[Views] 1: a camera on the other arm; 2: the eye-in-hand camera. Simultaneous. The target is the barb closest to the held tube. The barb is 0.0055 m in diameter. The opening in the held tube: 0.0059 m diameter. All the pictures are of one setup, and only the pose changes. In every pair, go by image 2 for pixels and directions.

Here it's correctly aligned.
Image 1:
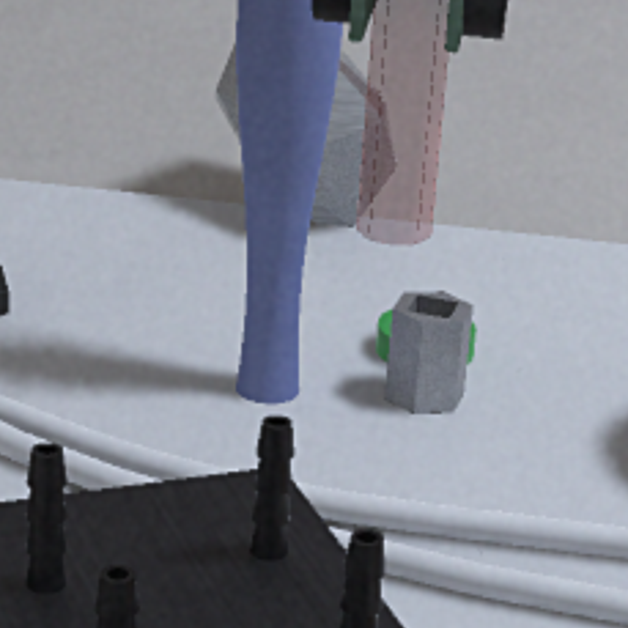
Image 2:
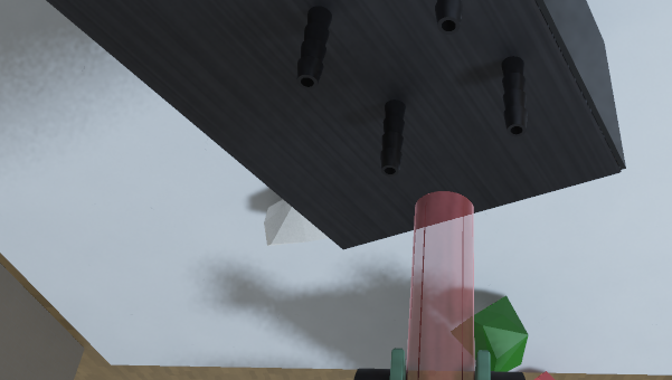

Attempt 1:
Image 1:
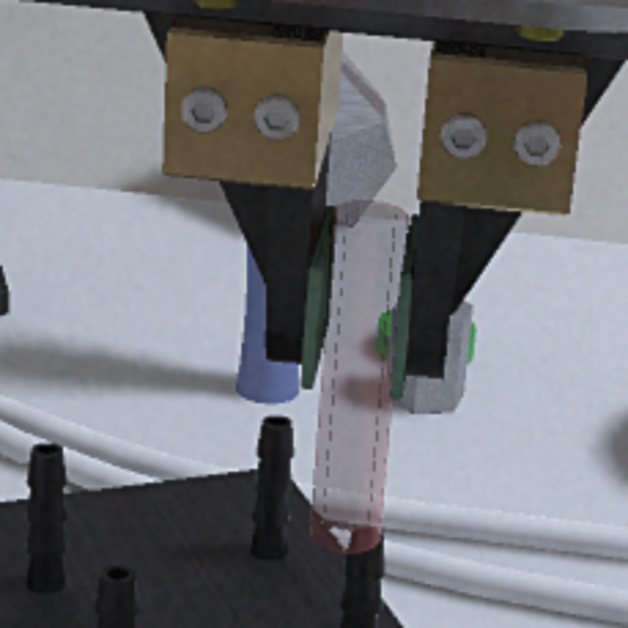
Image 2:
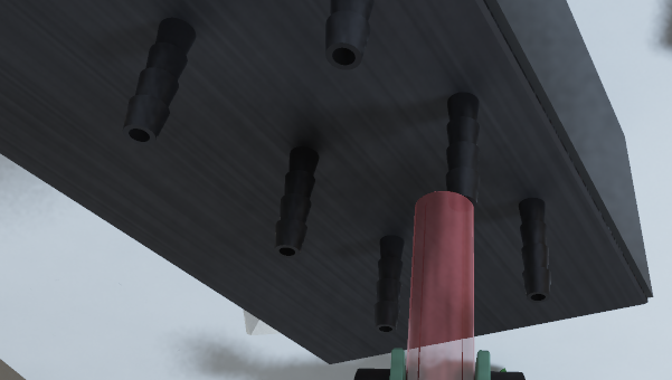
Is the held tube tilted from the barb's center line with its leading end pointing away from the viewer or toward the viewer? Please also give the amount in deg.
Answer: 0 degrees
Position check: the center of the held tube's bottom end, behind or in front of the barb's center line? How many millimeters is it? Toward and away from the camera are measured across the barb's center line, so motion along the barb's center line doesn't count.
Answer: Behind, 1 mm
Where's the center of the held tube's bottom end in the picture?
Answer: (444, 207)
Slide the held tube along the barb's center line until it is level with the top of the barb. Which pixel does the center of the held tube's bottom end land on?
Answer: (444, 206)
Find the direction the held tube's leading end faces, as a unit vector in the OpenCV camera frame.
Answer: [0.02, -0.81, 0.59]
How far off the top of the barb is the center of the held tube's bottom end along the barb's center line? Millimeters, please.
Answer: 0 mm

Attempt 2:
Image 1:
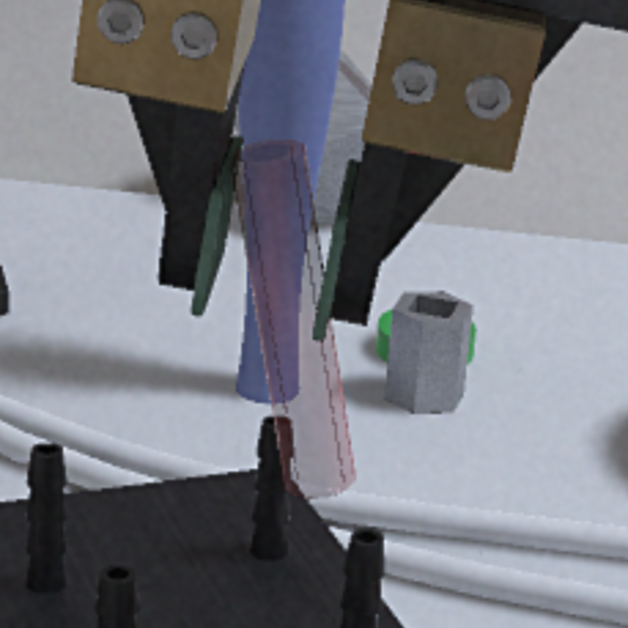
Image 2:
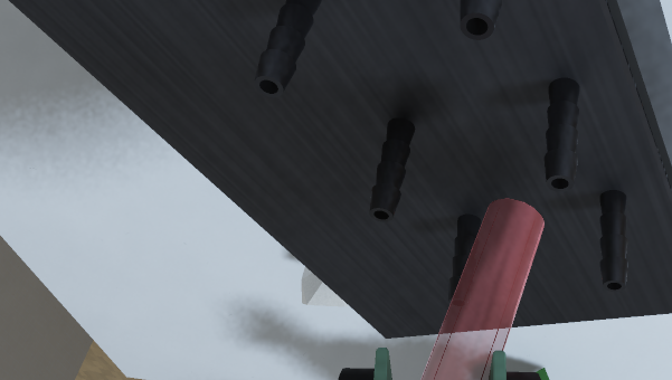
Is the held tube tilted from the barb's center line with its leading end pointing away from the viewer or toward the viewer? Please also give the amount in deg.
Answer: Away, 1 degree
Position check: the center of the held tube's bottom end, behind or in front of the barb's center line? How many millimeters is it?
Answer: In front, 1 mm
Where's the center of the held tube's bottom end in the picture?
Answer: (516, 216)
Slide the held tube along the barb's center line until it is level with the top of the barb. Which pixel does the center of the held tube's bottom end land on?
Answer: (519, 179)
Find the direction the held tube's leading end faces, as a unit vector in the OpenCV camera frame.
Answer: [0.33, -0.76, 0.56]
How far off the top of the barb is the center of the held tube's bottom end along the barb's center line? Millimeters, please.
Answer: 7 mm

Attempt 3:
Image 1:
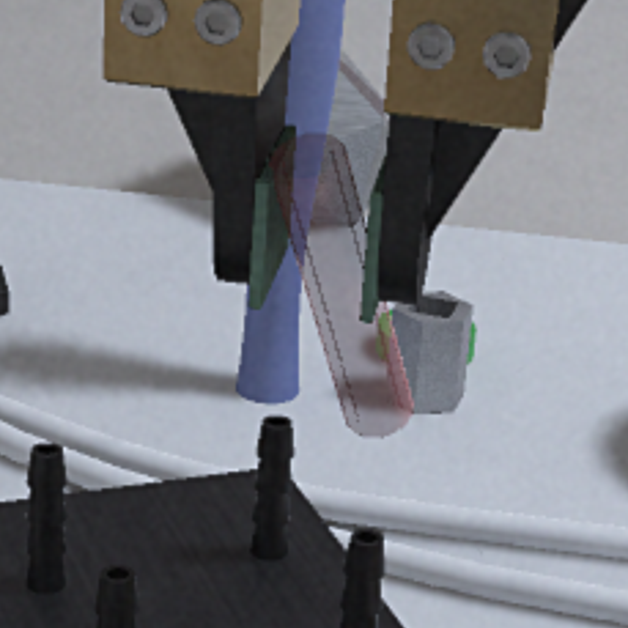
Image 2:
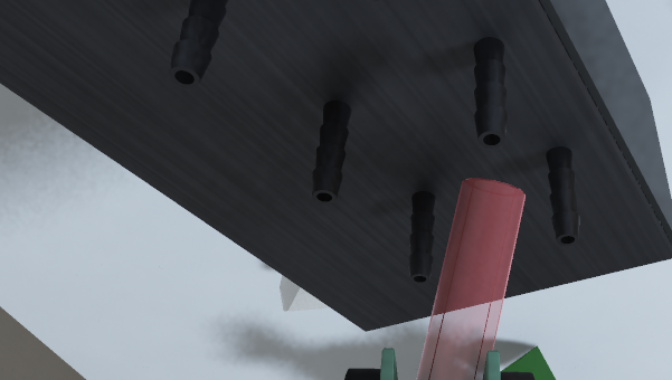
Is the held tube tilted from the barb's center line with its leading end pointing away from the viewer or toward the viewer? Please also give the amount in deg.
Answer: Toward, 23 degrees
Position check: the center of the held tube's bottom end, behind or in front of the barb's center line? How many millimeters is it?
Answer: In front, 7 mm
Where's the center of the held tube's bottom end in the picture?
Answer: (494, 187)
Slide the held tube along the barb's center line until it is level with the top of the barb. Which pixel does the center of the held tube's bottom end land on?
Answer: (491, 110)
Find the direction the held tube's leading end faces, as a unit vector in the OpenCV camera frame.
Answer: [0.22, -0.95, 0.20]
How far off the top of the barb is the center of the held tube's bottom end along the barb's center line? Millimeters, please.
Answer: 15 mm

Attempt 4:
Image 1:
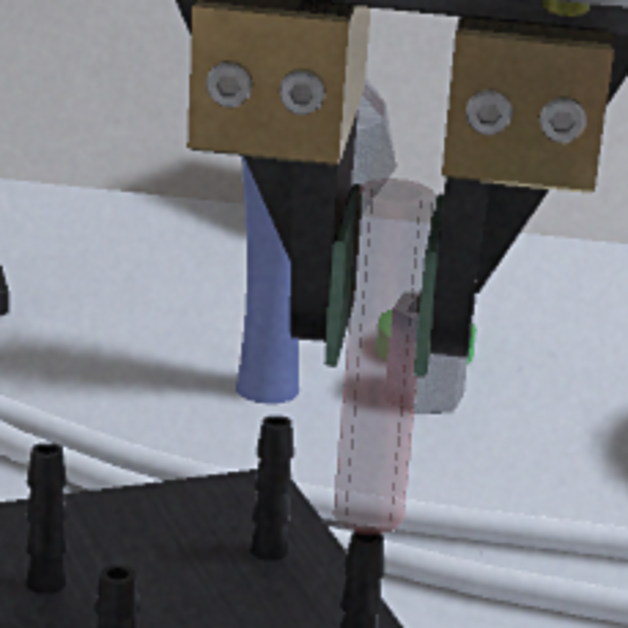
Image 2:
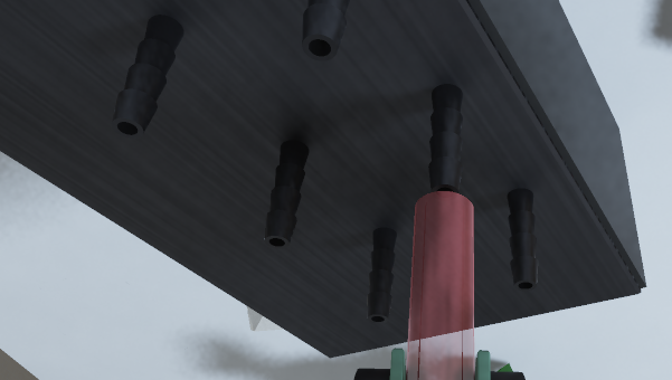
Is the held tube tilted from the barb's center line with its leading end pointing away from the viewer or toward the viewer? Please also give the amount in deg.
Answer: 0 degrees
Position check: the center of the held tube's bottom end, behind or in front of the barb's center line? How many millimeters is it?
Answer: 0 mm
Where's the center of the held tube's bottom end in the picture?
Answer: (444, 207)
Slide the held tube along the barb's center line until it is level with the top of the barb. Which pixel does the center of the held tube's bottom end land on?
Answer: (444, 192)
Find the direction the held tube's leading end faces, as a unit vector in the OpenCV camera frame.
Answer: [0.02, -0.81, 0.59]
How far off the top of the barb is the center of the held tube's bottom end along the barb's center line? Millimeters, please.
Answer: 3 mm

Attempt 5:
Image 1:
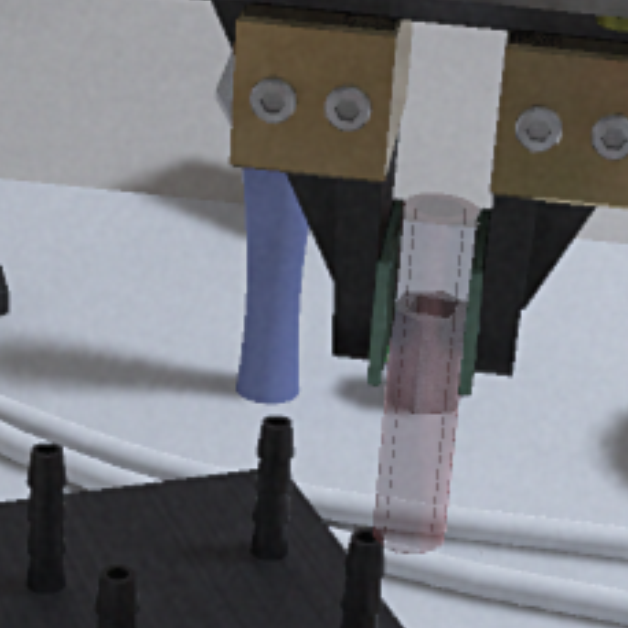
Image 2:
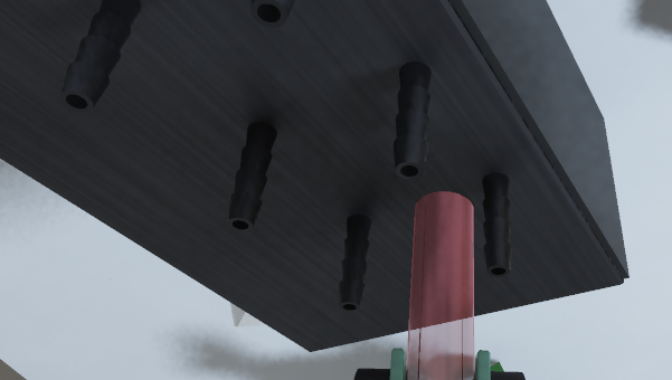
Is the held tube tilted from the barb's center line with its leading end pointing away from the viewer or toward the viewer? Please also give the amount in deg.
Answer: 0 degrees
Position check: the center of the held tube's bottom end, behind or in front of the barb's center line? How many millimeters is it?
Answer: Behind, 4 mm
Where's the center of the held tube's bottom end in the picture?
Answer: (444, 207)
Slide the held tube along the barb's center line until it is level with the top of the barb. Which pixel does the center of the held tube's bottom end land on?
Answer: (444, 190)
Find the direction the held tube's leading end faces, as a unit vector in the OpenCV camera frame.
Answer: [0.02, -0.80, 0.59]
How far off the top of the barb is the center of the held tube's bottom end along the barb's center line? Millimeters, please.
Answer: 3 mm
